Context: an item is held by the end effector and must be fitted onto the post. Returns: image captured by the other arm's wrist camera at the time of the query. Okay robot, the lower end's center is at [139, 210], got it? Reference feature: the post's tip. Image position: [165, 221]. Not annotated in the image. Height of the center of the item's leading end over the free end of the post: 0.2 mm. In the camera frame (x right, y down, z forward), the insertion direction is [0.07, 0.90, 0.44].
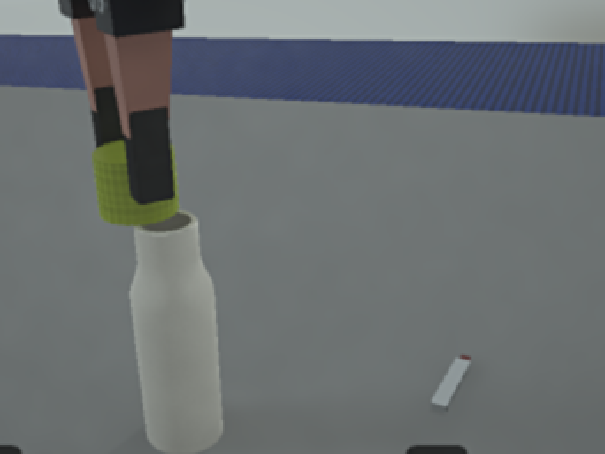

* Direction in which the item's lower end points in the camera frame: [0.07, 0.90, 0.44]
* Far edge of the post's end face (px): [163, 210]
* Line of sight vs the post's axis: 67°
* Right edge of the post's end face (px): [196, 218]
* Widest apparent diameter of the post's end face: 61 px
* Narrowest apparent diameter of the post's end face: 24 px

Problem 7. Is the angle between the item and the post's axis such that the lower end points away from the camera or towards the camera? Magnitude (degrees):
0°
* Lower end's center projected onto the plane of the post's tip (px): [139, 210]
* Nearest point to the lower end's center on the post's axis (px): [165, 221]
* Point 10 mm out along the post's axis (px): [162, 192]

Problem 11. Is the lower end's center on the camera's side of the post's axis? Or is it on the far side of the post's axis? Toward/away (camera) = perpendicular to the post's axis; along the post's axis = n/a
Far side

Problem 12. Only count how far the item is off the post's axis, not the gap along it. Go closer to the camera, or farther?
Closer.

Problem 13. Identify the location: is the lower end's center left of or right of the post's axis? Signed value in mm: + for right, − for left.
-8
